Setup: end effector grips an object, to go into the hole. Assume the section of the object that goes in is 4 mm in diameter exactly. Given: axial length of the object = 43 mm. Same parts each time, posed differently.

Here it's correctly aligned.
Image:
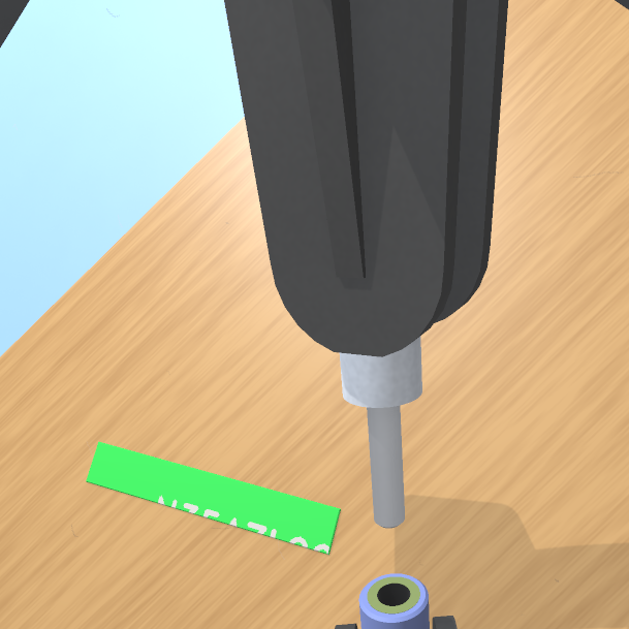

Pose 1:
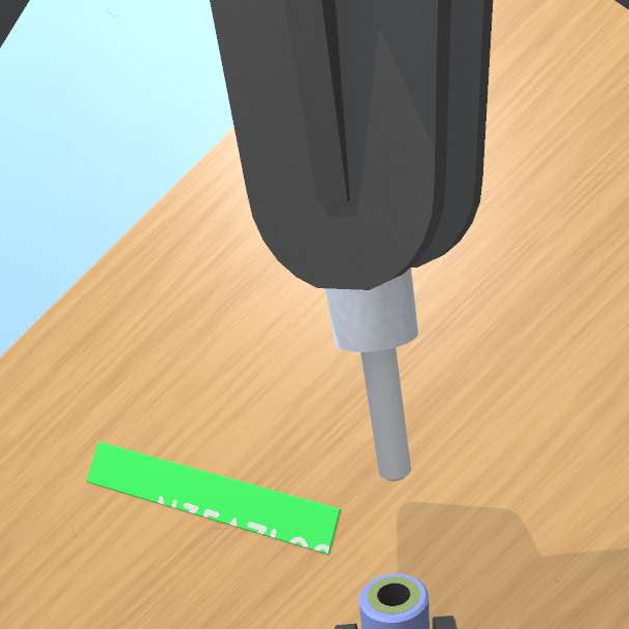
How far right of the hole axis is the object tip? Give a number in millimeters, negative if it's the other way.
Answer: 1.0
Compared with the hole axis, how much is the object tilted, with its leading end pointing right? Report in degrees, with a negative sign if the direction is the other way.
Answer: 4
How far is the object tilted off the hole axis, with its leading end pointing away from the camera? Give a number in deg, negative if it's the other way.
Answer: 2
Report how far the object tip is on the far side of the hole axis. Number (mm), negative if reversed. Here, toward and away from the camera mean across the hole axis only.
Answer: -0.8
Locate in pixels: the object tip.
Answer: [395, 474]
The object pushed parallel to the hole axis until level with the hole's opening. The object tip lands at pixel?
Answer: [401, 598]

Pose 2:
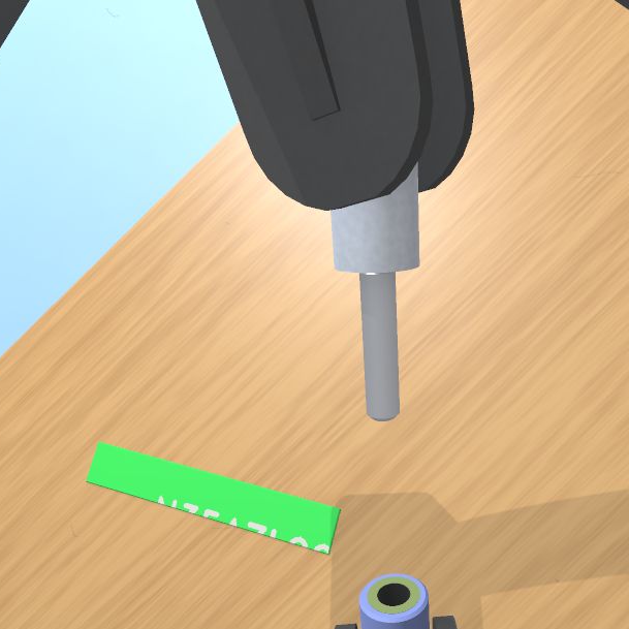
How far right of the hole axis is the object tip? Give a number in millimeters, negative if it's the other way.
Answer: -0.1
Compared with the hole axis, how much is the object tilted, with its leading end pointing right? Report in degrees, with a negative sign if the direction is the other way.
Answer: -1
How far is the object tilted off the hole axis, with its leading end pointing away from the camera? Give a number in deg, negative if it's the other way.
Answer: -1
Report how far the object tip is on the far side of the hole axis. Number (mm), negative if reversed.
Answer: 0.0
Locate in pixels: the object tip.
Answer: [383, 416]
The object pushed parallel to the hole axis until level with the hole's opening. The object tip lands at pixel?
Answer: [393, 594]

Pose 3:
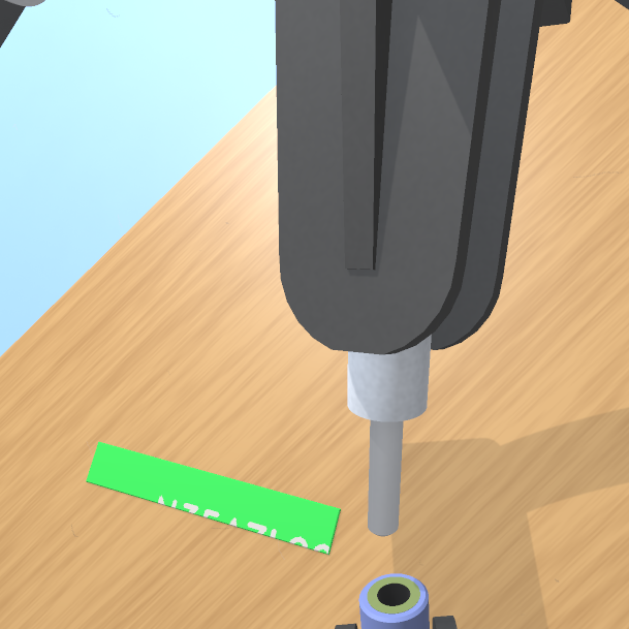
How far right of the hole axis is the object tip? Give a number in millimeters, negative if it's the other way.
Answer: -0.9
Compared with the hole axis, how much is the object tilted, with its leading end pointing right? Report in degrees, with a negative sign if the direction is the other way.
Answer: -5
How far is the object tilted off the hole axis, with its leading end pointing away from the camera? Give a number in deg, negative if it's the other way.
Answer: 2
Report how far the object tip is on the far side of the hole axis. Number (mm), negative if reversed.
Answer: 0.5
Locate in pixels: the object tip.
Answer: [382, 529]
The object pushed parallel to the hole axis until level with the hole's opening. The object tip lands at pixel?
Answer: [386, 592]

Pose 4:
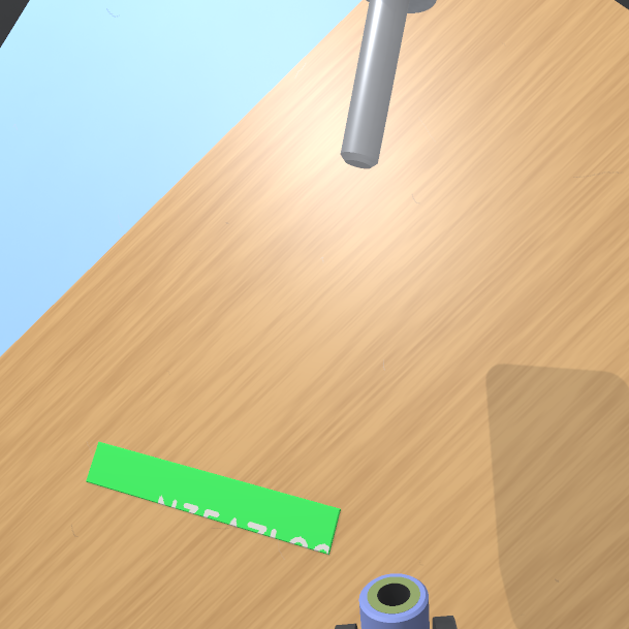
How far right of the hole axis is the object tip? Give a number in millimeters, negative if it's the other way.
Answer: -1.3
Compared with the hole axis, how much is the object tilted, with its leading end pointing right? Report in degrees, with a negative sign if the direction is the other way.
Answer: -15
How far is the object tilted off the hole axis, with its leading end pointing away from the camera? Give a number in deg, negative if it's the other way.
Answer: -14
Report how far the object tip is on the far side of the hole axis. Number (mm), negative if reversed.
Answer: 0.6
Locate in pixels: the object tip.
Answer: [358, 164]
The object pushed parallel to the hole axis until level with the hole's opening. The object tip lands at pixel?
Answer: [384, 592]

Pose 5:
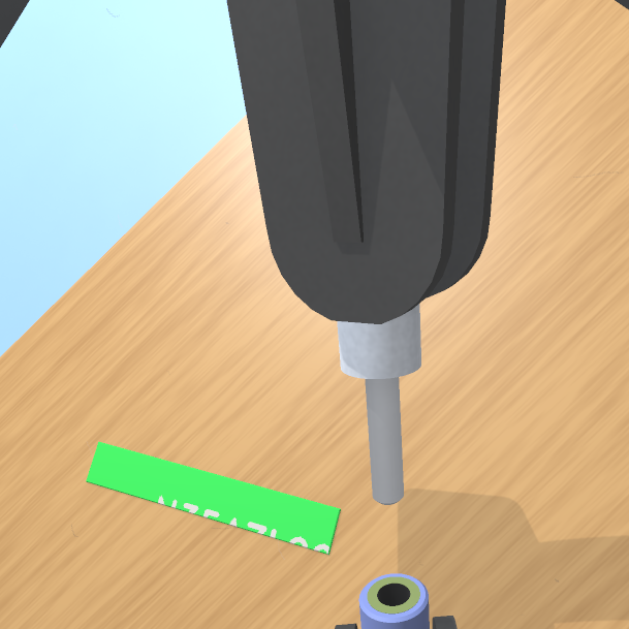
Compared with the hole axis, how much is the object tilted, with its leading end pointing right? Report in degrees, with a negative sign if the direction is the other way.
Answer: 0
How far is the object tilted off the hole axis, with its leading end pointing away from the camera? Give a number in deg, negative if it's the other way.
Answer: 0
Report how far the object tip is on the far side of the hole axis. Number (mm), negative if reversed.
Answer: 0.1
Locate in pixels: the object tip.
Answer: [388, 499]
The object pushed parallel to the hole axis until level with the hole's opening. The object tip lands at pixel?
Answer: [393, 594]

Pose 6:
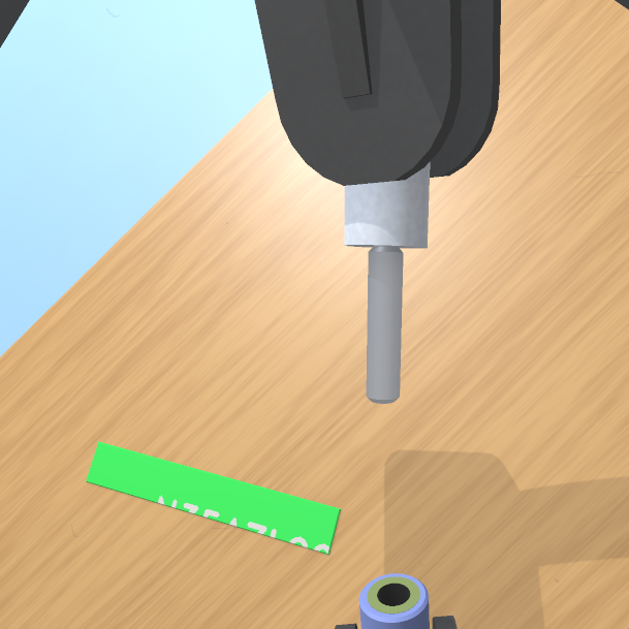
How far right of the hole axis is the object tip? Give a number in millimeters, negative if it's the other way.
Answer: 0.0
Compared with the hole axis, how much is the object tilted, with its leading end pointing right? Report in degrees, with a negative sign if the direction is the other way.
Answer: -4
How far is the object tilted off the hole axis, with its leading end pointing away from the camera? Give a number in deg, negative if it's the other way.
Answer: -9
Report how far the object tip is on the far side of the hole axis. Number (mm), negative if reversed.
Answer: 0.0
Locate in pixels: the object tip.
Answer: [382, 401]
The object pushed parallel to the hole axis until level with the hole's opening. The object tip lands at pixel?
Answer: [393, 594]

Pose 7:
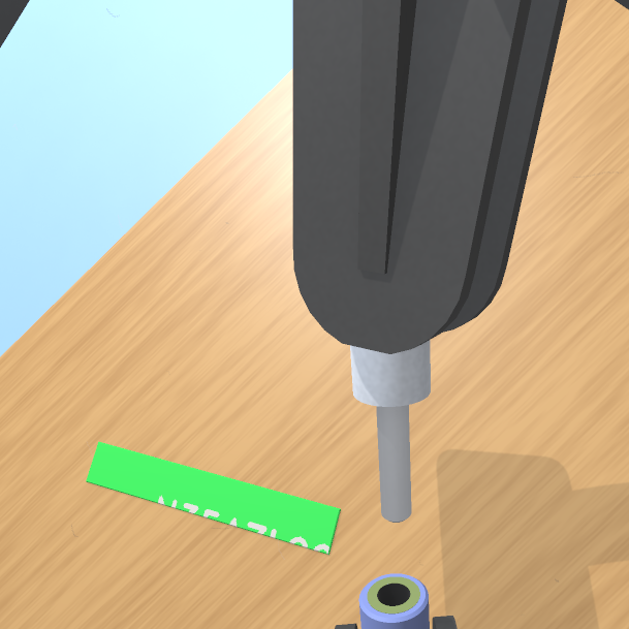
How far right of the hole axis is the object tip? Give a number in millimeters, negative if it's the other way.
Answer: 0.9
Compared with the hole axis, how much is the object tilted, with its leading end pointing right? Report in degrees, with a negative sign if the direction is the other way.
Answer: -1
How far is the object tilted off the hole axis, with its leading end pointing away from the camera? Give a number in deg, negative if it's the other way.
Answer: 1
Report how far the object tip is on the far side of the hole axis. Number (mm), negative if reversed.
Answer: 2.0
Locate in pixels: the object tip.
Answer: [396, 516]
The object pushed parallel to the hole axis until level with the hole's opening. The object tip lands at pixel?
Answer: [400, 584]
